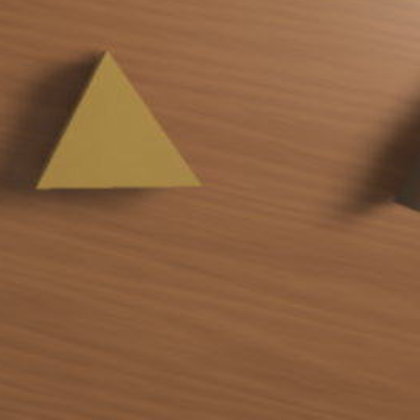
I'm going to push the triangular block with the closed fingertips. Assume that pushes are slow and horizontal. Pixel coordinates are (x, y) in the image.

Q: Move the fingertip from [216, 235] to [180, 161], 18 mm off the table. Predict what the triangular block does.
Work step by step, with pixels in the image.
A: In the image, it goes mostly up.
The center of mass is at [112, 138].
The push's line passes right of the center of mass.
Pushing up, right of the center of mass, turns it counterclockwise.
Answer: It slides, and turns counterclockwise by about 25° (seen from above).
